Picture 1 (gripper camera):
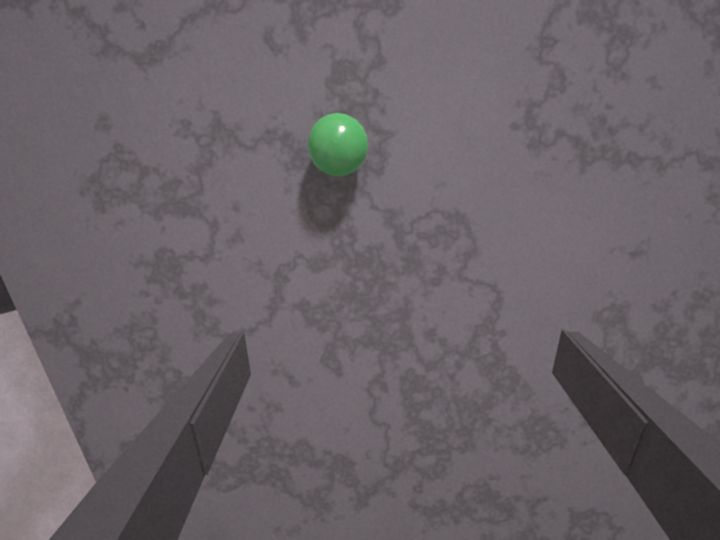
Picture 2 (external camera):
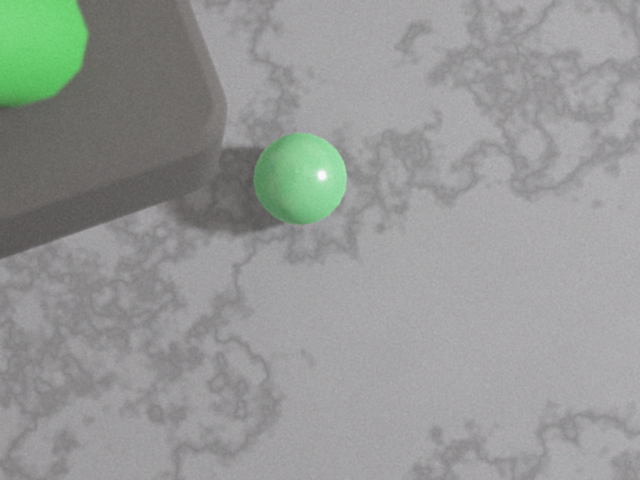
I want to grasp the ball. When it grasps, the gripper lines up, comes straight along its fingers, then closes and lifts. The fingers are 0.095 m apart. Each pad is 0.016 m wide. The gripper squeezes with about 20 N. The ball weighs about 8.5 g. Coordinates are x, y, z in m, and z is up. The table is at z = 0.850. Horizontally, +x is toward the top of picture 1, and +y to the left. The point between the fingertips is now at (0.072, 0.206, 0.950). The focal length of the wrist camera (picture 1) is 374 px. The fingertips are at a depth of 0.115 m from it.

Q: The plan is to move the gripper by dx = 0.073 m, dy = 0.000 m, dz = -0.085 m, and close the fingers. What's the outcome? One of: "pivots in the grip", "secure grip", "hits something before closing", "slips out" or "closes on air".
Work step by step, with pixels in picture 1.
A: Open fingertips: (295, 155) and (483, 152)
Their height above the table: 0.015 m
Way in: clear.
The fingers overlap it by 0.014 m from their tips.
Width at the pads: 0.029 m
Once gripped, the pads press on it about 10° from head-on.
Weight: about 8.5 g
Center of mass: (338, 145)
The pads can hold that.
Answer: secure grip
